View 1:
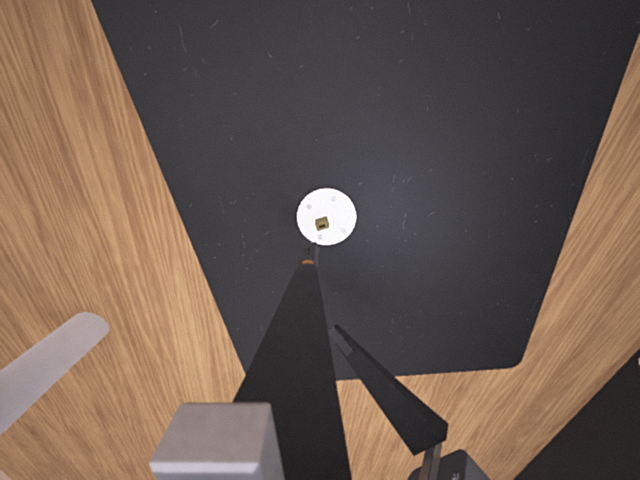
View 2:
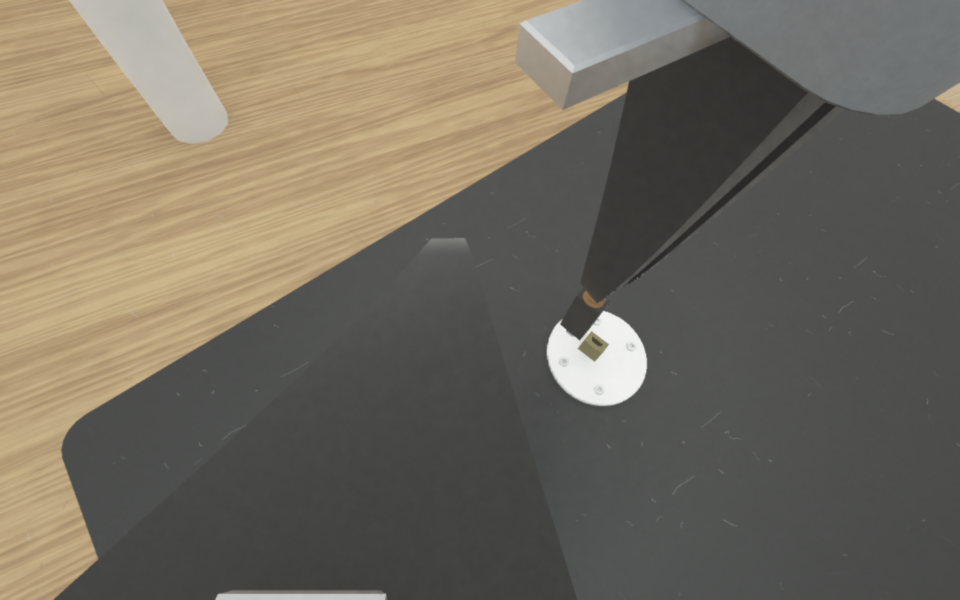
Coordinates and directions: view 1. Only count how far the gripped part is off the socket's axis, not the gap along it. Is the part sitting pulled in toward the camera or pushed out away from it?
Pushed out away from the camera, 14 mm.
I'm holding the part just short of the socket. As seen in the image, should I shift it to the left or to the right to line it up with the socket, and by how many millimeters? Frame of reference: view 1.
To the right, 9 mm
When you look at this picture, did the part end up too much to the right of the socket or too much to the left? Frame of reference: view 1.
left
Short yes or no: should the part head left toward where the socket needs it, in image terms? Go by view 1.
No
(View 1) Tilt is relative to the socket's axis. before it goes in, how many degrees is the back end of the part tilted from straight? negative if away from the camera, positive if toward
+2°
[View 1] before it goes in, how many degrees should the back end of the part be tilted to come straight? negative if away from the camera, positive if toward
-2°
